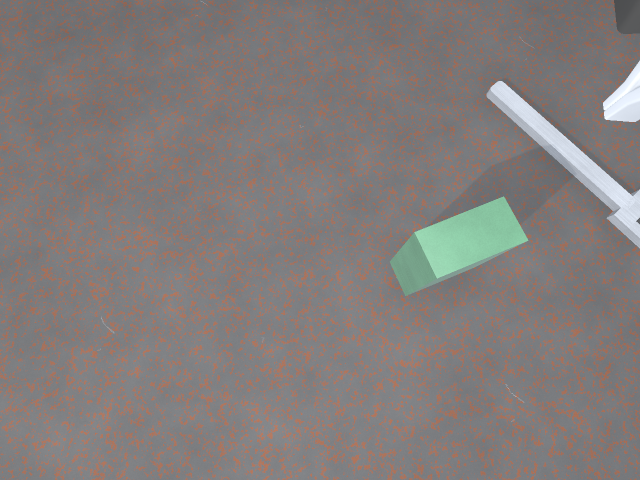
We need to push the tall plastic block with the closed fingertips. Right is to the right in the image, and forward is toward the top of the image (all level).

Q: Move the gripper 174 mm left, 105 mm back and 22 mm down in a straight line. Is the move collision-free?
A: No.
